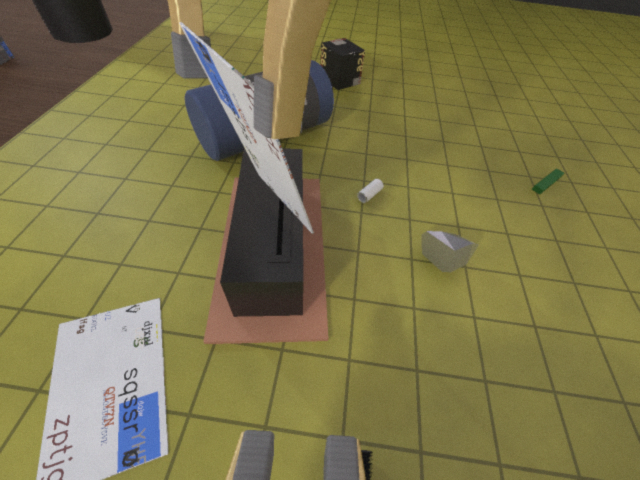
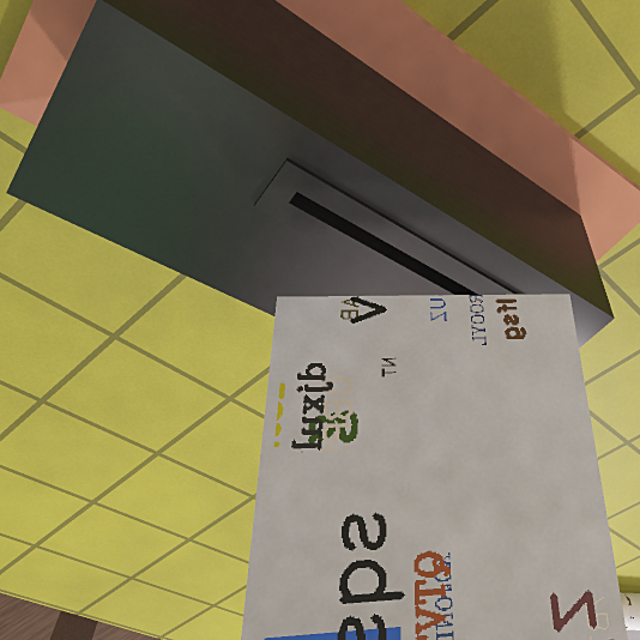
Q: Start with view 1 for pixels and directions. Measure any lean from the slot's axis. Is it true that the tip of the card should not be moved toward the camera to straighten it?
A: No
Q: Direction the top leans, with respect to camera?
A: Toward the camera.
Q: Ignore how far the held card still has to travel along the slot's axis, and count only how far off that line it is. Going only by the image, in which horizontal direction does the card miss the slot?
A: Rightward
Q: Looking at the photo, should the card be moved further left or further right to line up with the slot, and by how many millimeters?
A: Further left, 2.7 mm
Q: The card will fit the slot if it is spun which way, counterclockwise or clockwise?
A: clockwise
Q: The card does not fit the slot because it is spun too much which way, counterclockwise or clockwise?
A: counterclockwise
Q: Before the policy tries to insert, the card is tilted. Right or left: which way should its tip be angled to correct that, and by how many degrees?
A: Left, 13 degrees
